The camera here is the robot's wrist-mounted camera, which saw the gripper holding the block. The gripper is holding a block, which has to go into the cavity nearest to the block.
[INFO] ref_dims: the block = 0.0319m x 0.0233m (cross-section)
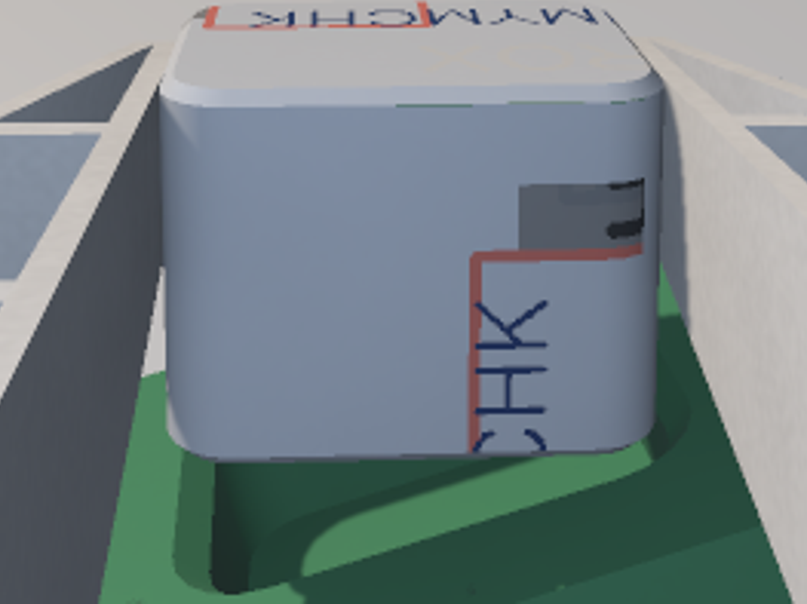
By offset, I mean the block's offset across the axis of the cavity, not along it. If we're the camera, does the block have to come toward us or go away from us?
away from us
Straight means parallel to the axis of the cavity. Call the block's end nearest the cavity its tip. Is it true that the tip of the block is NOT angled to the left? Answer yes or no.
no
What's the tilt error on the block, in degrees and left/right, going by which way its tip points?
15° left
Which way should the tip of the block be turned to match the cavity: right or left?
Right
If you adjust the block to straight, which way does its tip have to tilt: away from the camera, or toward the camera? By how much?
Toward the camera, 2 degrees
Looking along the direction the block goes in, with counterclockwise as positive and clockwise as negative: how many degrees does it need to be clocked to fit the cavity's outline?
3°
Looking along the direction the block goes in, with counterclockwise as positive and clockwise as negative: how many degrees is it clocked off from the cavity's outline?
-3°
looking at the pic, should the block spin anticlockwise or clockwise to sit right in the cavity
anticlockwise
